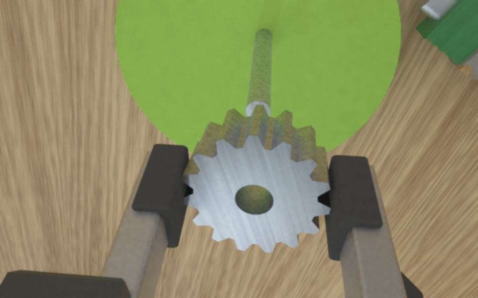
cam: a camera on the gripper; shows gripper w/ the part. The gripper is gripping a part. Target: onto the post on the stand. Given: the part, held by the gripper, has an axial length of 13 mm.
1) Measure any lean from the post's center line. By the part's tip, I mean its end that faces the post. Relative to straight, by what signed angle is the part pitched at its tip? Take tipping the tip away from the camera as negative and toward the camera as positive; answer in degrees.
-4°
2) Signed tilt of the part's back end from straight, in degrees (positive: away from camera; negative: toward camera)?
-4°
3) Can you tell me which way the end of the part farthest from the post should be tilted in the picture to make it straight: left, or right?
Right
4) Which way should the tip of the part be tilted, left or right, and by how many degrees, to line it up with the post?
Left, 4 degrees
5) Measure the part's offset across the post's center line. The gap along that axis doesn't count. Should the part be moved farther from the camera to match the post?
Yes
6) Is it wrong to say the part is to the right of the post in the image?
No
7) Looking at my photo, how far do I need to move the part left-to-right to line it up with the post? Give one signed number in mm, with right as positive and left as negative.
-1 mm
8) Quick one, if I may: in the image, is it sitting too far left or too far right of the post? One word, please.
right
